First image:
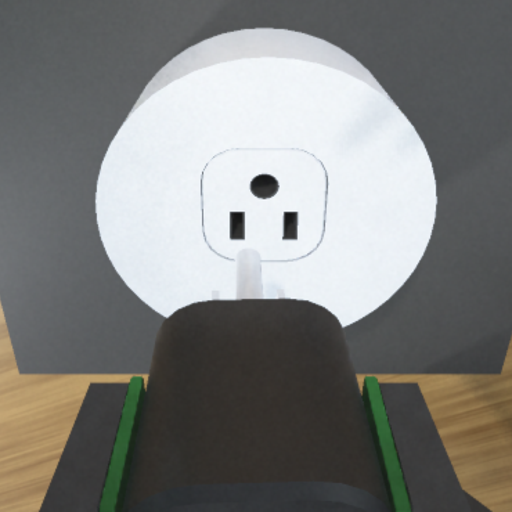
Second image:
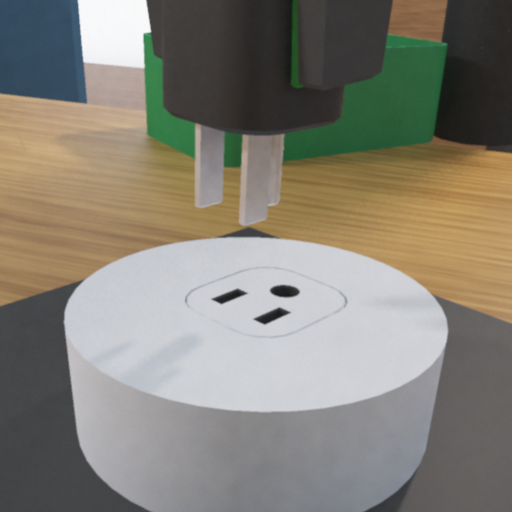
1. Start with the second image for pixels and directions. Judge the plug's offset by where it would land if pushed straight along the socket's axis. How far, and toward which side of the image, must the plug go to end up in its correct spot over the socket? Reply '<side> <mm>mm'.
right 4.6mm

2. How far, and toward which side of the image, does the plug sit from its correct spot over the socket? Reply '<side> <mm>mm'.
left 4.6mm
